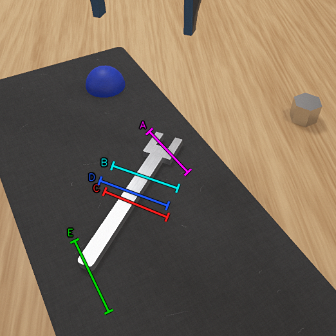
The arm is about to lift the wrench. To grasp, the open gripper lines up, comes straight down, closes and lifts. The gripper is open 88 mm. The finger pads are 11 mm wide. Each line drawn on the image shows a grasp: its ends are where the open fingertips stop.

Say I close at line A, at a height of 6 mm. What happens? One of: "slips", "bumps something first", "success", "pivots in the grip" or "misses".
pivots in the grip
